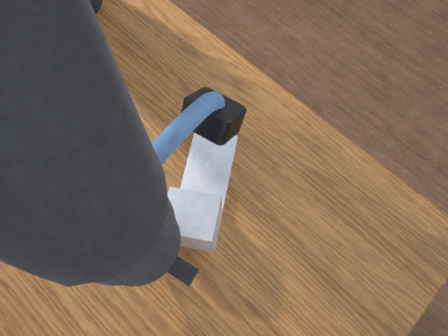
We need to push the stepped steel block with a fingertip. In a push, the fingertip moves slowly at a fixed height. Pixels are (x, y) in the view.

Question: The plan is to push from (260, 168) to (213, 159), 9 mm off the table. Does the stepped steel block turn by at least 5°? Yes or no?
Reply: Yes
